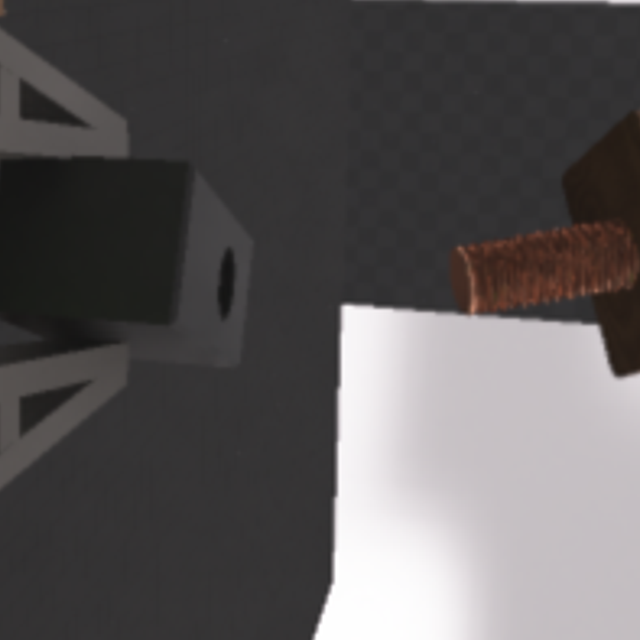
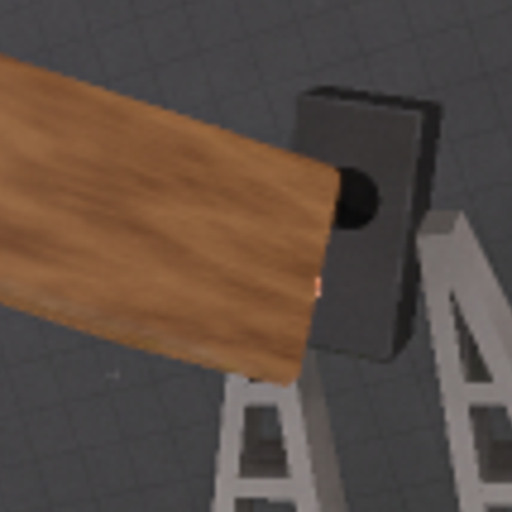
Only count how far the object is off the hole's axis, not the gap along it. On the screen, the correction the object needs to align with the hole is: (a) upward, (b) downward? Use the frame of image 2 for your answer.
(a) upward
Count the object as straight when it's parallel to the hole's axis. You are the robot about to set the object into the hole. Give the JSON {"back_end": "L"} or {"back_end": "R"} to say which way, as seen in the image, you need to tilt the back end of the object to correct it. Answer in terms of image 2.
{"back_end": "R"}
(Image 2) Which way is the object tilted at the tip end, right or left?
Right
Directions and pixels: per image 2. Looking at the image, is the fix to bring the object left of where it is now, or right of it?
The fix is to bring it right.
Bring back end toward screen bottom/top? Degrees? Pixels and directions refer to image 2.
Toward screen bottom, 16°
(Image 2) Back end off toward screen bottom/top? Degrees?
Toward screen top, 16°
